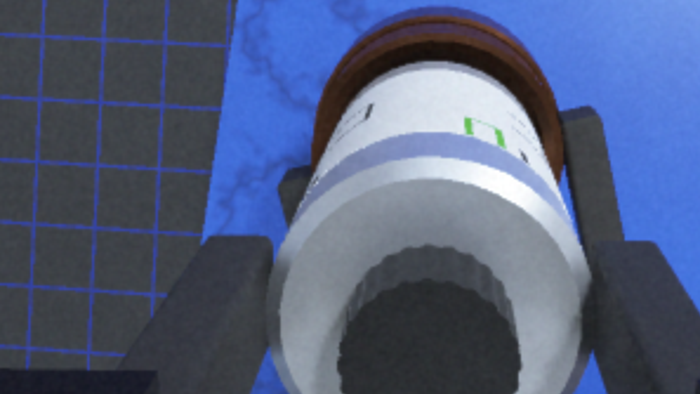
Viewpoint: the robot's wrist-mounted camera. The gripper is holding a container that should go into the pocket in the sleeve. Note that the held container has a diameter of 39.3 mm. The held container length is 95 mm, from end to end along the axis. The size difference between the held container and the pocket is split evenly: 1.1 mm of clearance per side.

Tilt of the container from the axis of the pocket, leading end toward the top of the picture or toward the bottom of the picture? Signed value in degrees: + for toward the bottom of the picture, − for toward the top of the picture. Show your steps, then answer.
Leading end at [435, 162]
50 mm back along its center line: [432, 241]
If it were straight, that would be at [433, 241]
The difference has a component of 0.0 px toward the top of the picture
At about 6.61 px/mm, that's 0.0 / 6.61 = 0.0 mm
Its rear end leans asin(0.0 / 50) = 0° that way
So: 0
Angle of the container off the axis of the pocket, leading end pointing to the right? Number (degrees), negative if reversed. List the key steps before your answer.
Leading end at [435, 162]
50 mm back along its center line: [432, 241]
If it were straight, that would be at [433, 241]
The difference has a component of 0.3 px to the left
At about 6.89 px/mm, that's 0.3 / 6.89 = 0.0 mm
Its rear end leans asin(0.0 / 50) = 0° that way
So: 0
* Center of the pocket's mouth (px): [437, 158]
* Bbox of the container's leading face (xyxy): [342, 71, 527, 251]
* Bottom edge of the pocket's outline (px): [436, 261]
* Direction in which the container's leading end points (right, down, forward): [0.01, -0.21, 0.98]
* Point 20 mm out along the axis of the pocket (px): [436, 184]
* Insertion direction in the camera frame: [0.01, -0.21, 0.98]
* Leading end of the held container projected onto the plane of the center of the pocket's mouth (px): [435, 158]
